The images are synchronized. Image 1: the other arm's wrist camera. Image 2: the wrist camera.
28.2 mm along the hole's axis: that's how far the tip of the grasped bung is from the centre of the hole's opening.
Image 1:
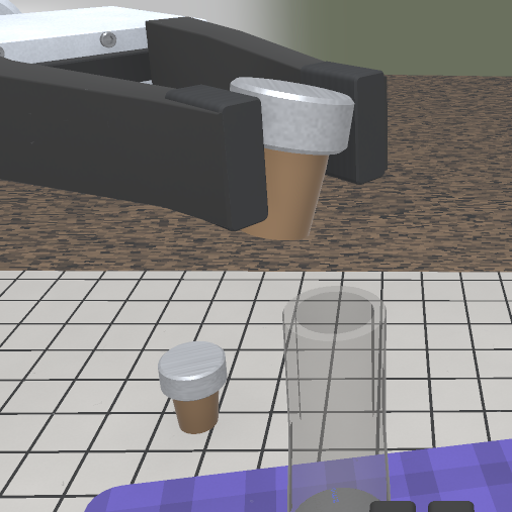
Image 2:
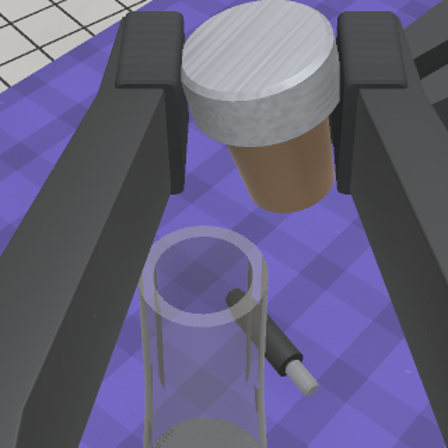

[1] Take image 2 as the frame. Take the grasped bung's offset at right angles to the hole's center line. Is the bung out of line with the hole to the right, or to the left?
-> right
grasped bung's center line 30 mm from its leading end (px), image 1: (293, 96)
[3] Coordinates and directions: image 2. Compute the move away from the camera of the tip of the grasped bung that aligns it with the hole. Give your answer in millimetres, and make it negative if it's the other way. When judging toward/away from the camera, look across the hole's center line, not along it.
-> 1.8
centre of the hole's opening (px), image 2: (203, 273)
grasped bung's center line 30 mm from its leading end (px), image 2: (255, 51)
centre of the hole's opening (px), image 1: (334, 311)
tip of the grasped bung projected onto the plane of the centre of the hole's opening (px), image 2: (285, 283)
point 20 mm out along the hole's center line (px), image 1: (333, 240)
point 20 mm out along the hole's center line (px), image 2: (202, 203)
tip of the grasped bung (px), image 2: (291, 180)
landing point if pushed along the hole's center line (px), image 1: (279, 336)
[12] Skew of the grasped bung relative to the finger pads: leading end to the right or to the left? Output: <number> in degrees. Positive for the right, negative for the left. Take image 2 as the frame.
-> 13
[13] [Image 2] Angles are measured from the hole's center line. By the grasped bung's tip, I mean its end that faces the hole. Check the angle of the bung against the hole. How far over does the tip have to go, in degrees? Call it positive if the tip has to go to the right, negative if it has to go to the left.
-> -14°
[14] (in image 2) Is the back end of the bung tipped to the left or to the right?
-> left
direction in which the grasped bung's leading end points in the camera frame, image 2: [0.22, 0.78, 0.59]
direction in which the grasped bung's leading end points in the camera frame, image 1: [-0.18, 0.96, 0.19]
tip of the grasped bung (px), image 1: (273, 228)
